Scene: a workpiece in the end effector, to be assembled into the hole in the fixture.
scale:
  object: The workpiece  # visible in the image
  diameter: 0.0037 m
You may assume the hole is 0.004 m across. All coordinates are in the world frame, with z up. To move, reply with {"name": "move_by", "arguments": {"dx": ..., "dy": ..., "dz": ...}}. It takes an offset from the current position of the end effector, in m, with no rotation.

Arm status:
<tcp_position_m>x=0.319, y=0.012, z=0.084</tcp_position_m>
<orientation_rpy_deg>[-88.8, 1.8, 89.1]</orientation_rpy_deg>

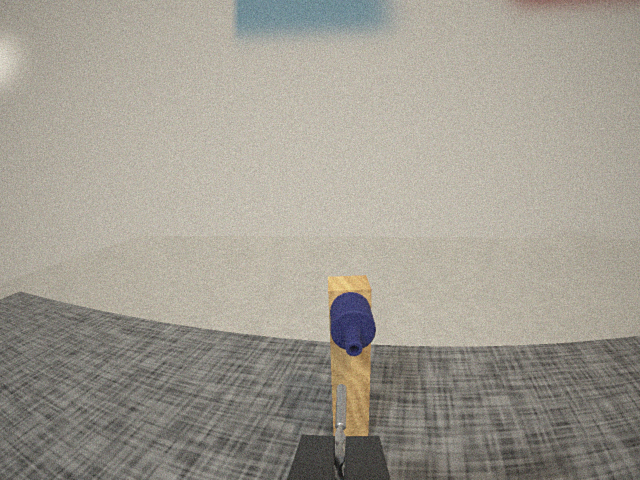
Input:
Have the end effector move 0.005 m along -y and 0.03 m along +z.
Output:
{"name": "move_by", "arguments": {"dx": 0.000, "dy": -0.005, "dz": 0.030}}
